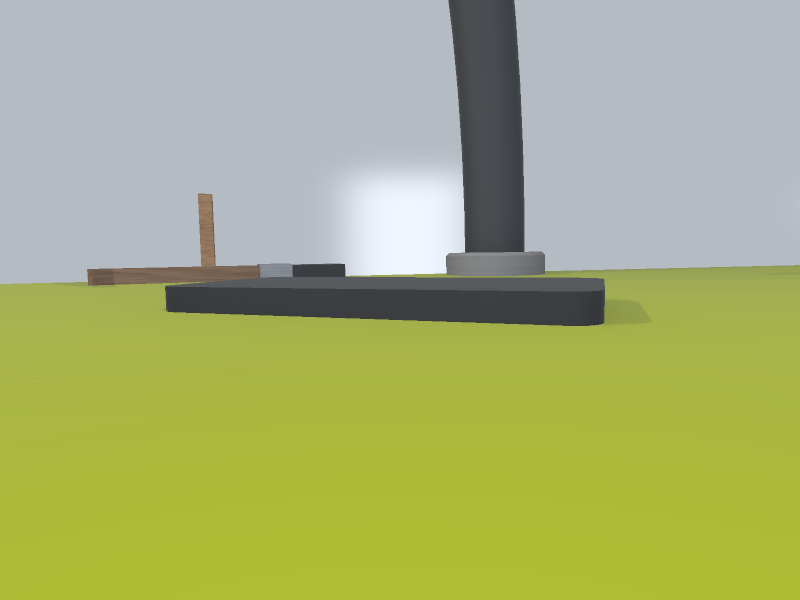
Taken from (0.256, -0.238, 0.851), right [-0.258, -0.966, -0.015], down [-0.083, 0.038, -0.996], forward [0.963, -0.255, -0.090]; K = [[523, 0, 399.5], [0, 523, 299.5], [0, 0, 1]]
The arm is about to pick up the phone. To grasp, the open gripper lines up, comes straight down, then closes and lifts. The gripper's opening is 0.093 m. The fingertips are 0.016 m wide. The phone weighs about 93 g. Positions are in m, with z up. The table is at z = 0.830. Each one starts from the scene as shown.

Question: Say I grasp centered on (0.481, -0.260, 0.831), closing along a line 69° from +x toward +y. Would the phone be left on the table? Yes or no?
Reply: Yes

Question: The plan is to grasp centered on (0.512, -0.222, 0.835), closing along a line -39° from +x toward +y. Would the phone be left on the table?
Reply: Yes.

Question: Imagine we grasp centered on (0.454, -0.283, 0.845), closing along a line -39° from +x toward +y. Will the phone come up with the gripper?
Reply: No.

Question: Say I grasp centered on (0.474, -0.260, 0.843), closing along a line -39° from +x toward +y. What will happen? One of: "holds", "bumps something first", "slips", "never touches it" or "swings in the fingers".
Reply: never touches it

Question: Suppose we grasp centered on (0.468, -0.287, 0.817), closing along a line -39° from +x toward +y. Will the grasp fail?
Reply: Yes
